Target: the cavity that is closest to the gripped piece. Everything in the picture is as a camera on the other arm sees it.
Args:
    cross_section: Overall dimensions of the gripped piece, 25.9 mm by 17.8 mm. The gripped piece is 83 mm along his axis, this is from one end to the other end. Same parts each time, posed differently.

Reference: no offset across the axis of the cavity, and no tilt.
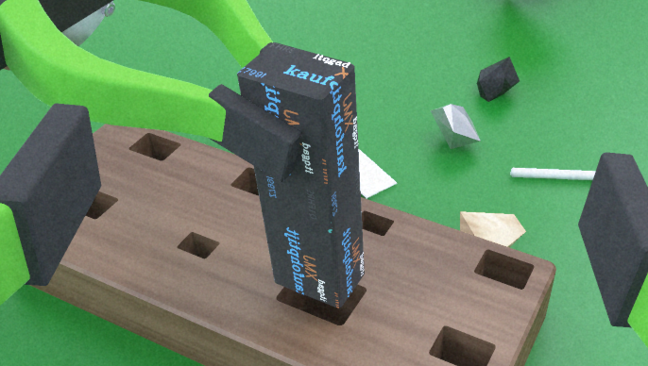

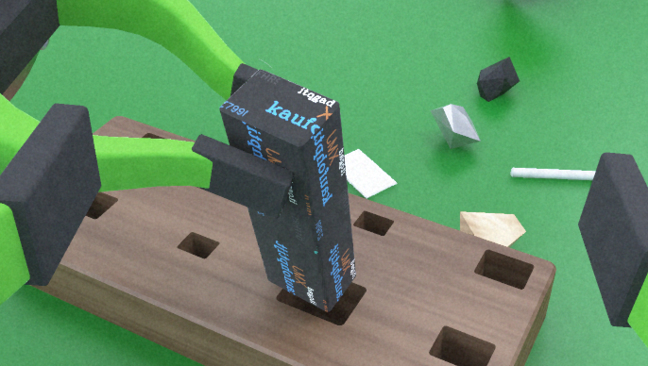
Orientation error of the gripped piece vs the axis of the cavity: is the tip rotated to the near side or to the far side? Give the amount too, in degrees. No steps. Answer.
9 degrees to the far side
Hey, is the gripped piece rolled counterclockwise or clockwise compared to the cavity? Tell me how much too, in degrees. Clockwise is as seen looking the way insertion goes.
4 degrees clockwise
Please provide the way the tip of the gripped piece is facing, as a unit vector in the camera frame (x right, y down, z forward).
[0.01, 0.60, 0.80]
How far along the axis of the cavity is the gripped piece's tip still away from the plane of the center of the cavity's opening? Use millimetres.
4.8 mm

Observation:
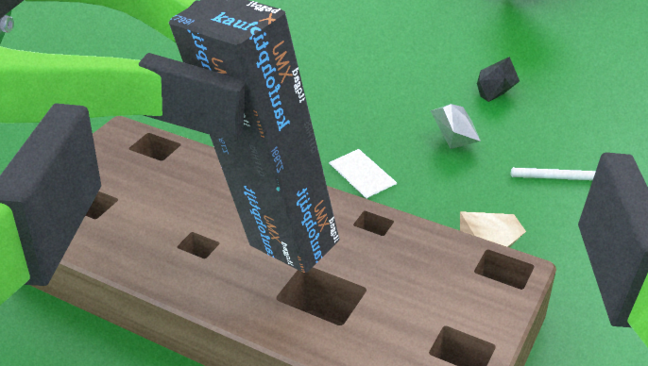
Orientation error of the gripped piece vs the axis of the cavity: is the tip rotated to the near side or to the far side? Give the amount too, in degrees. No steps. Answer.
2 degrees to the near side
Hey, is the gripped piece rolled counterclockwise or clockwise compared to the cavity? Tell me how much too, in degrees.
10 degrees clockwise
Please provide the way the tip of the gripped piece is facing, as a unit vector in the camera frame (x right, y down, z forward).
[0.11, 0.72, 0.69]
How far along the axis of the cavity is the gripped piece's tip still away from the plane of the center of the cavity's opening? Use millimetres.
21.0 mm

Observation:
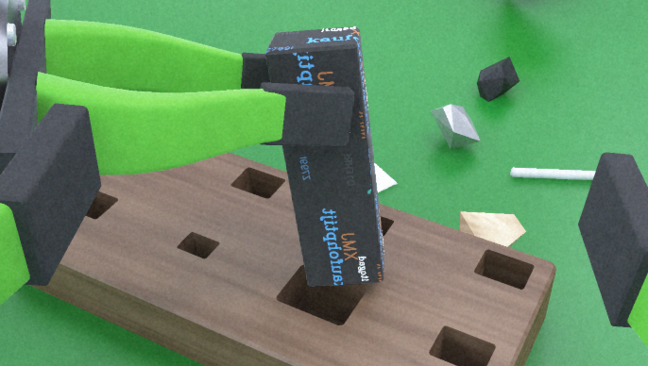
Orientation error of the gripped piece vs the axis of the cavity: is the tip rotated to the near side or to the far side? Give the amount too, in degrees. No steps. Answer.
12 degrees to the near side
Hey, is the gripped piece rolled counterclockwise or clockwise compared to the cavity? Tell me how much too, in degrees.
26 degrees counterclockwise
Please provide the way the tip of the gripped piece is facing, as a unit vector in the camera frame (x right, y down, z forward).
[0.08, 0.84, 0.53]
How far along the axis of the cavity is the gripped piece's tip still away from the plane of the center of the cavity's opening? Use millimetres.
4.5 mm
